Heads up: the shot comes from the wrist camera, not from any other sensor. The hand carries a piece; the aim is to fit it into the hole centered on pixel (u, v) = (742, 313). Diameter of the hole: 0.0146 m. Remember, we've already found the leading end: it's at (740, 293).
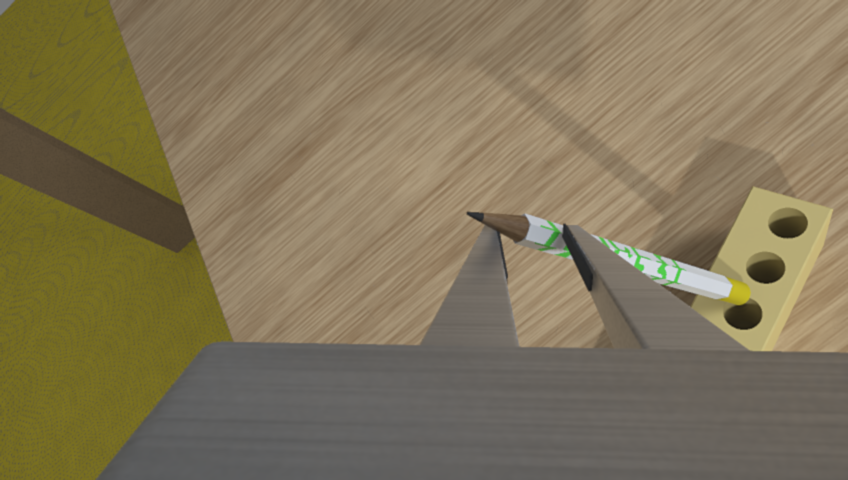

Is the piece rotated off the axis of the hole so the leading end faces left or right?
right
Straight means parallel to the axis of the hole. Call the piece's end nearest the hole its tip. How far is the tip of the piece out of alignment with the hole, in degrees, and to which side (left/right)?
29 degrees, right
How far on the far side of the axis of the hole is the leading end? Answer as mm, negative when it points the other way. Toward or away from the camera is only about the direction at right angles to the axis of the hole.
+7.9
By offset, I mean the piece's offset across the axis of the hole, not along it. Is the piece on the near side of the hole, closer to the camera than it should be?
No
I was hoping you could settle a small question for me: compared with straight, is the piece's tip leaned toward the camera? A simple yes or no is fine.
No
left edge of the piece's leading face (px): (730, 294)
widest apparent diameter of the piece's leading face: 19 px
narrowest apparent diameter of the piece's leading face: 18 px
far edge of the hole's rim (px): (741, 296)
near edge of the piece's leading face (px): (741, 302)
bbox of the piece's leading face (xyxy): [730, 284, 749, 302]
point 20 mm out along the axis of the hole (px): (741, 299)
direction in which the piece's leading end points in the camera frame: [0.83, 0.21, 0.51]
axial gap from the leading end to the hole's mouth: 2.1 mm
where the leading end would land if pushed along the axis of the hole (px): (740, 295)
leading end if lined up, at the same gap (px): (742, 311)
